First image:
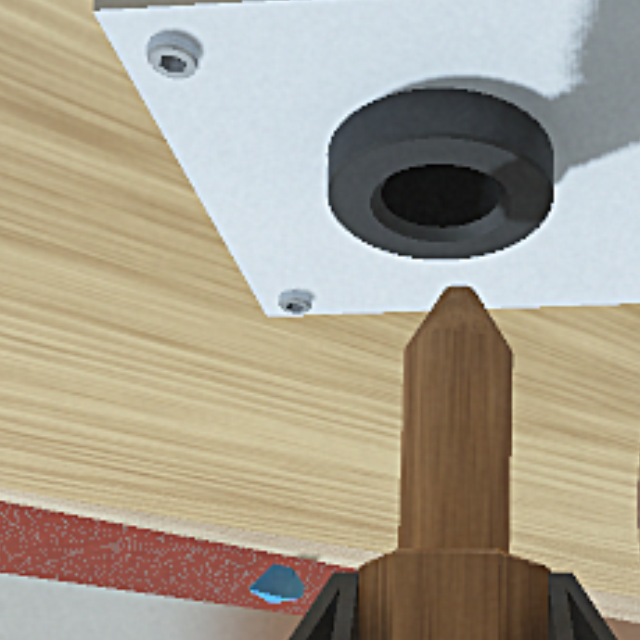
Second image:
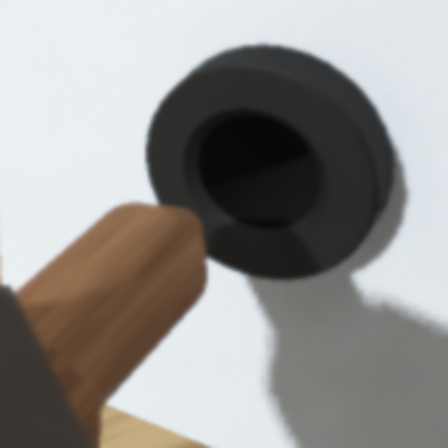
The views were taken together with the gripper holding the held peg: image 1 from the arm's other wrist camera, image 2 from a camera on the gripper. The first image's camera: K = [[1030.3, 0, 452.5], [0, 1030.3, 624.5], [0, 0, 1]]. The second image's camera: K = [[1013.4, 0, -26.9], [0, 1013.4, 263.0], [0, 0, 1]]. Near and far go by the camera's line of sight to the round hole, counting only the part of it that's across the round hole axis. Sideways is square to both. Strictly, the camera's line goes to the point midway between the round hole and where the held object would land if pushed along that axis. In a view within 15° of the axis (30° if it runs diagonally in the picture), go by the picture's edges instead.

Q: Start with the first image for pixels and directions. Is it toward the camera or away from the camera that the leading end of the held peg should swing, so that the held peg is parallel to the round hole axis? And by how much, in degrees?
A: Away, 2 deg
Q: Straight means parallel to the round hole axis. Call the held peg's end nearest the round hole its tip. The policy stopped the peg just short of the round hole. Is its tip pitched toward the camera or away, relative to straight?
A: Its tip is pitched toward the camera.
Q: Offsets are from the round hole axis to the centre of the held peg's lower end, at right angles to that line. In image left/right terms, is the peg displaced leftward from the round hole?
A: No
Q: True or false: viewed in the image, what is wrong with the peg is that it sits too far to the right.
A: True
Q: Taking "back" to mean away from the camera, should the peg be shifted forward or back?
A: forward
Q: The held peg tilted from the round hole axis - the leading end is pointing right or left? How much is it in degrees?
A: Right, 1 deg
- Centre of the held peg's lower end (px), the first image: [459, 291]
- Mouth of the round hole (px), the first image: [440, 205]
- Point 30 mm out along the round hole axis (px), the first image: [440, 466]
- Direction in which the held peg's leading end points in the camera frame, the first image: [0.02, -0.99, 0.12]
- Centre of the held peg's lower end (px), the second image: [185, 224]
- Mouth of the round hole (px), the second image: [252, 178]
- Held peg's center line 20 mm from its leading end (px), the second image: [79, 327]
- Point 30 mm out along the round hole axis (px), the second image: [111, 339]
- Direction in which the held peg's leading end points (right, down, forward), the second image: [0.60, -0.48, 0.64]
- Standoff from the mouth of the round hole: 8.6 mm
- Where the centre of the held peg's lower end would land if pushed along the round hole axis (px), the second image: [220, 185]
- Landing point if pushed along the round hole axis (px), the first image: [459, 221]
